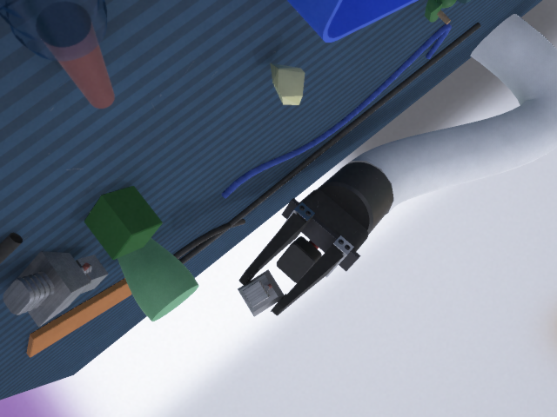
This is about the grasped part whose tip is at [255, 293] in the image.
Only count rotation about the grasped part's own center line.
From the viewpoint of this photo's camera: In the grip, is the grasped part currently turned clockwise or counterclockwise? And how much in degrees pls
Clockwise, 16.0°
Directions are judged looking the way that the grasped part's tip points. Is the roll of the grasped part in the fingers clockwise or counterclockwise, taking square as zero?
Counterclockwise
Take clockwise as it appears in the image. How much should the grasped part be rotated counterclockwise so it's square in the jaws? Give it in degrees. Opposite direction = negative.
16.0
